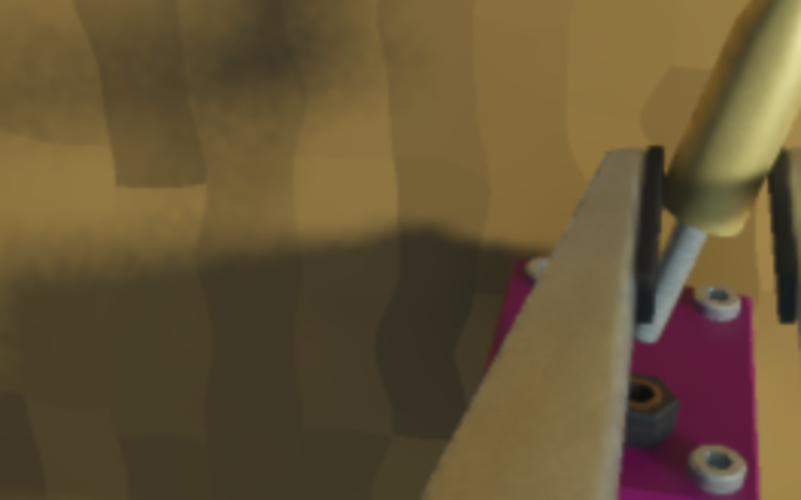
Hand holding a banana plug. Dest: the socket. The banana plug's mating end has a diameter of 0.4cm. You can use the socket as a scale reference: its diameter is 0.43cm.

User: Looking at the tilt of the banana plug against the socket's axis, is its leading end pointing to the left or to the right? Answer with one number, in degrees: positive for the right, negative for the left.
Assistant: -12.5
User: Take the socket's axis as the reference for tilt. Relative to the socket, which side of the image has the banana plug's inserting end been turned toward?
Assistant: Left
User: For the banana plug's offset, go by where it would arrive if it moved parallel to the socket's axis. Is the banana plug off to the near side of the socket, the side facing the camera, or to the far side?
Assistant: far
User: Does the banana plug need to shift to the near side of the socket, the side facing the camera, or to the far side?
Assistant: near
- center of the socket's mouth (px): (637, 392)
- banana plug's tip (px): (641, 335)
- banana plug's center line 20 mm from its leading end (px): (706, 195)
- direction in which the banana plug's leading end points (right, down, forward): [-0.39, 0.87, 0.30]
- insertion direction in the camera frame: [-0.18, 0.93, 0.33]
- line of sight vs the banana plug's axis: 60.9°
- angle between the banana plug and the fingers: 90.4°
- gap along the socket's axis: 7.0 mm
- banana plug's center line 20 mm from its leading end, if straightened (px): (670, 185)
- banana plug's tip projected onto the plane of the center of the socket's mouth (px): (631, 385)
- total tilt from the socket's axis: 12.6°
